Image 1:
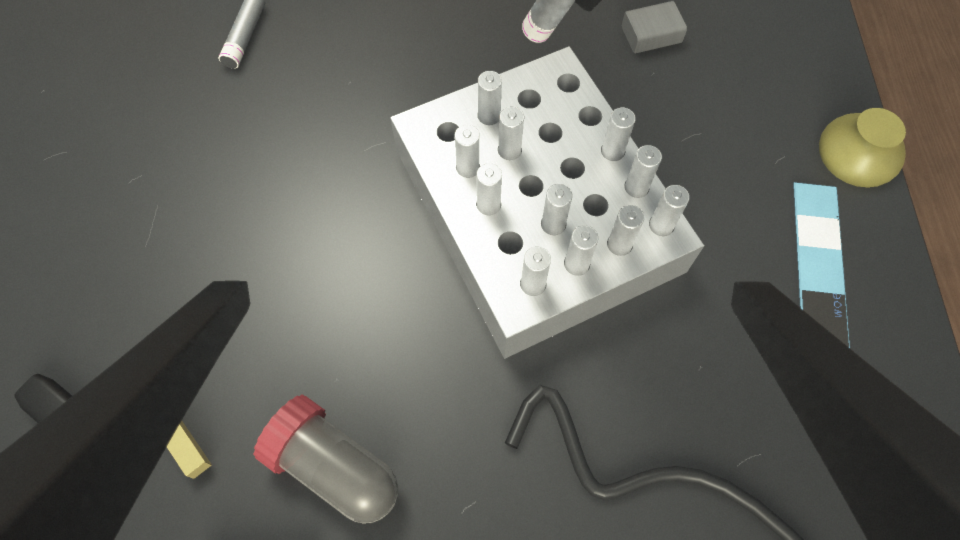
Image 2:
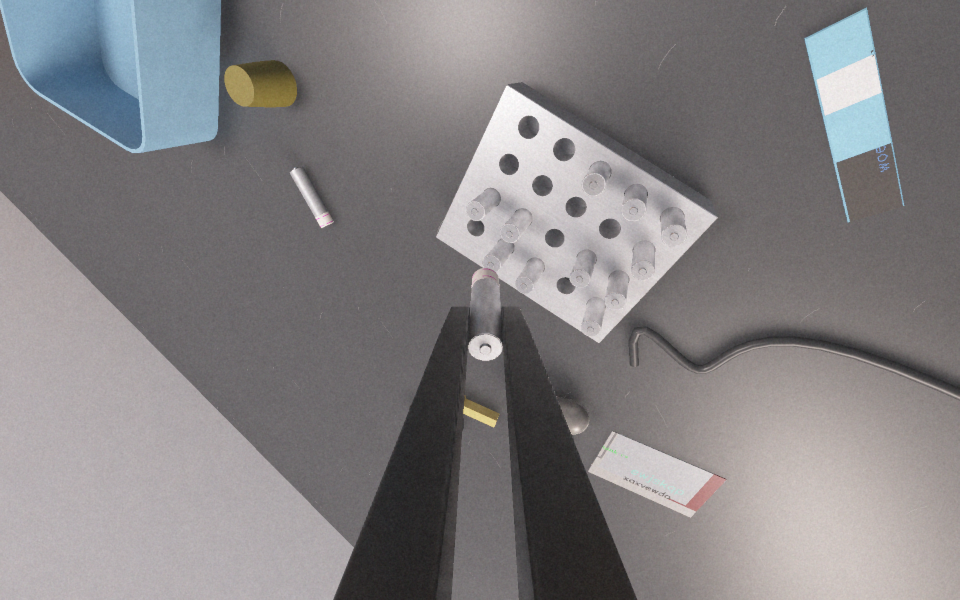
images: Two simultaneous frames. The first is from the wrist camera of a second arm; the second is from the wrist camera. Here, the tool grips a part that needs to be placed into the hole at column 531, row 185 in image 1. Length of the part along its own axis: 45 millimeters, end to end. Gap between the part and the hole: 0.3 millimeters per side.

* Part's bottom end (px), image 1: (536, 29)
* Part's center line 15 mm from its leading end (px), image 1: (551, 6)
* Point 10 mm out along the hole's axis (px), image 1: (532, 174)
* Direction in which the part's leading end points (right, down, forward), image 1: [-0.26, 0.19, 0.95]
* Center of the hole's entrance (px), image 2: (554, 238)
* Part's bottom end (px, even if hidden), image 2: (485, 279)
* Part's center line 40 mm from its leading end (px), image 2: (485, 339)
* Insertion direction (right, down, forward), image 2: [0.35, -0.47, 0.81]
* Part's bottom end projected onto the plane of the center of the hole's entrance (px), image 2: (534, 216)
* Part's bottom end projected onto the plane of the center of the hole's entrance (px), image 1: (523, 154)
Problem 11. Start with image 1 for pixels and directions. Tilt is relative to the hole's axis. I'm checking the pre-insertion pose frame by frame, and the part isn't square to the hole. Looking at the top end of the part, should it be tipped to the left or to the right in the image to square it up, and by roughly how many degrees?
To the left, about 17°
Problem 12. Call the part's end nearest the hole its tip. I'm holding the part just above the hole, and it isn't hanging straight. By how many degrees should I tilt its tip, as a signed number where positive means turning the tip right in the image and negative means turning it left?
17°
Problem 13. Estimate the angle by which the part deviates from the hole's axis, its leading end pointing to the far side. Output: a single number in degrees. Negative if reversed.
10
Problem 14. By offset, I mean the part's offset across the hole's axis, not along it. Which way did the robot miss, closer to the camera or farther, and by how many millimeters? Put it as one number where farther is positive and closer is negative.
+16 mm
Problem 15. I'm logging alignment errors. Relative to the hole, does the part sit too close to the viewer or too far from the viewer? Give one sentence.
It sits too far from the viewer.
